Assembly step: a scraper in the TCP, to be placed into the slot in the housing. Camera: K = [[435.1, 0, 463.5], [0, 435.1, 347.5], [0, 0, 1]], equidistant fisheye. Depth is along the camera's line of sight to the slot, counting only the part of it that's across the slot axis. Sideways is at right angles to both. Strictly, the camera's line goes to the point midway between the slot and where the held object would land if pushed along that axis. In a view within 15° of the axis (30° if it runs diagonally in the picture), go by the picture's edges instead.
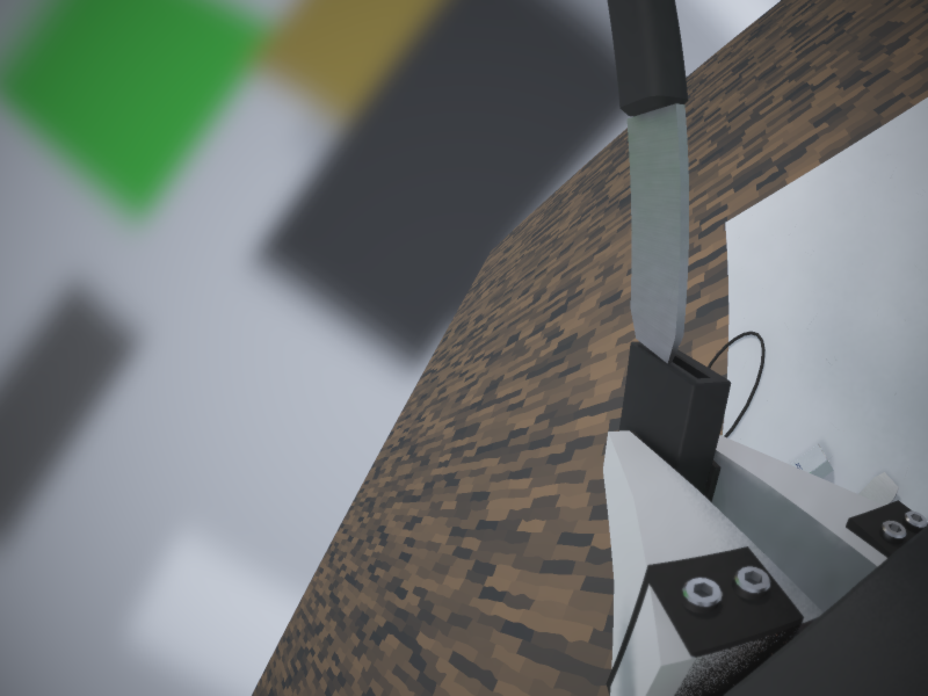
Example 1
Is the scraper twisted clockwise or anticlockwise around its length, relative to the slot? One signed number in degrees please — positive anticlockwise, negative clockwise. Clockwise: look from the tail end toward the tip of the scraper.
0

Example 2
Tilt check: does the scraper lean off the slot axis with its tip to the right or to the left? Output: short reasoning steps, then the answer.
Tip at (652, 350)
50 mm back along its center line: (655, 152)
If it were straight, that would be at (664, 155)
The difference has a component of 8.1 px to the left
At about 4.01 px/mm, that's 8.1 / 4.01 = 2.0 mm
Its tail end leans asin(2.0 / 50) = 2° that way, so its tip points to the right
Answer: Right

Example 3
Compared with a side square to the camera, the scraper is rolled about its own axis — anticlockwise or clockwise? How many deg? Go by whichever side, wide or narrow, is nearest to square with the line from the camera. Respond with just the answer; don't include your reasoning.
Anticlockwise, 29 degrees

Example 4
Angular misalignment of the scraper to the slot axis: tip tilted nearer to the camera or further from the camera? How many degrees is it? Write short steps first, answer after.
If it were straight, the scraper would be seen about 75° from end-on
It's seen about 69° from end-on
Its tail end leans 75 - 69 = 6° nearer to the camera, so its tip points further from the camera
Answer: Further, 6 degrees

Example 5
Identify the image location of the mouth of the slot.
(676, 359)

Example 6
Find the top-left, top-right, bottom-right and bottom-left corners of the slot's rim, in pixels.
(646, 344), (658, 344), (712, 377), (698, 377)

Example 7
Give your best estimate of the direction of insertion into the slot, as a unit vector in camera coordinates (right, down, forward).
[0.00, 0.96, 0.28]

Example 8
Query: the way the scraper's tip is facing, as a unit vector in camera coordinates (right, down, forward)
[0.08, 0.93, 0.35]

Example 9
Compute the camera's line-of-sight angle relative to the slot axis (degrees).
74 degrees

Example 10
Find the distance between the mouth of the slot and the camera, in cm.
11.5 cm

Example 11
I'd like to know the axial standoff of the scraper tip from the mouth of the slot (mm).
0.8 mm

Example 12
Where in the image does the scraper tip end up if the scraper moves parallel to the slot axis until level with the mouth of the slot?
(652, 352)
